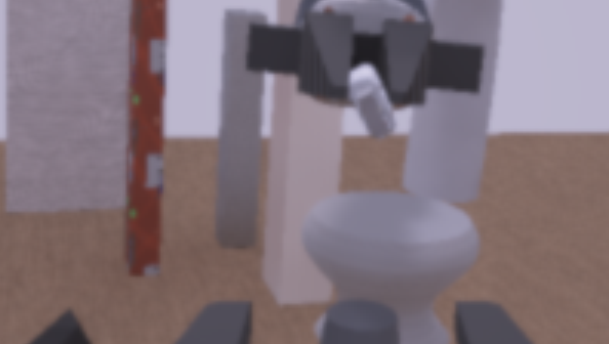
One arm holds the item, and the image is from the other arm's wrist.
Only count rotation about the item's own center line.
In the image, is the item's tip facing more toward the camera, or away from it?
toward

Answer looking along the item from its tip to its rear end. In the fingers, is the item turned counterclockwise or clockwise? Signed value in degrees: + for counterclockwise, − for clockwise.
31.7
